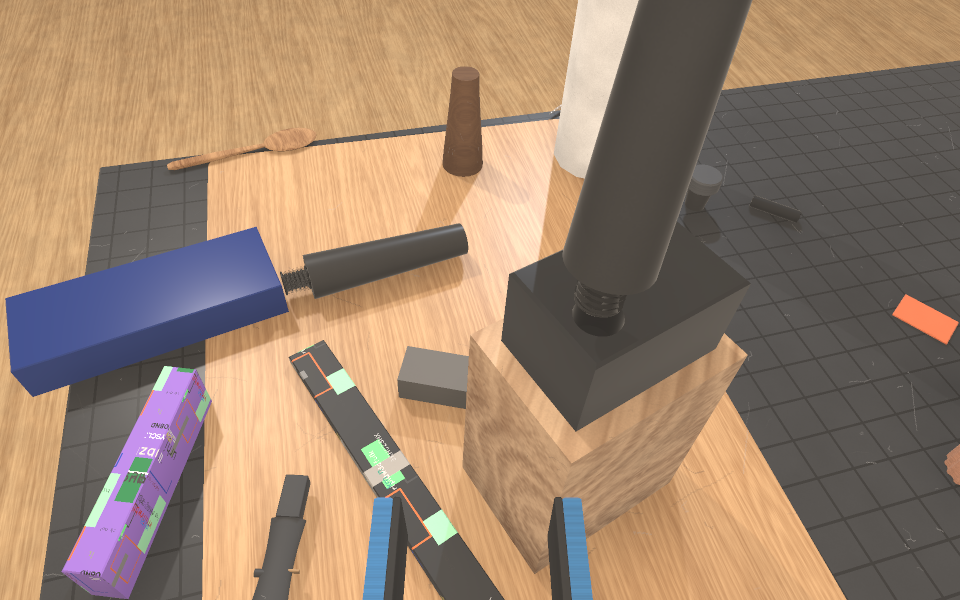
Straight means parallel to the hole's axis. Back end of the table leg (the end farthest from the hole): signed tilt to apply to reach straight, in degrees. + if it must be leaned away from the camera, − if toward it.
-7°
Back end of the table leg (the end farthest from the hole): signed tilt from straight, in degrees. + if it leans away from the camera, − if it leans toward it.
7°
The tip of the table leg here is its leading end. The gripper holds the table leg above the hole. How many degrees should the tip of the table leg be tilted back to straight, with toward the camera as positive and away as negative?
-7°
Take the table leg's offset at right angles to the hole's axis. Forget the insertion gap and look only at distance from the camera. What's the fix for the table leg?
Move it away from the camera.
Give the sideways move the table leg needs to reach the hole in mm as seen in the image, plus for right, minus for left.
+1.6 mm
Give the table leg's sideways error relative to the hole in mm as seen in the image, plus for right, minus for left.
-1.6 mm
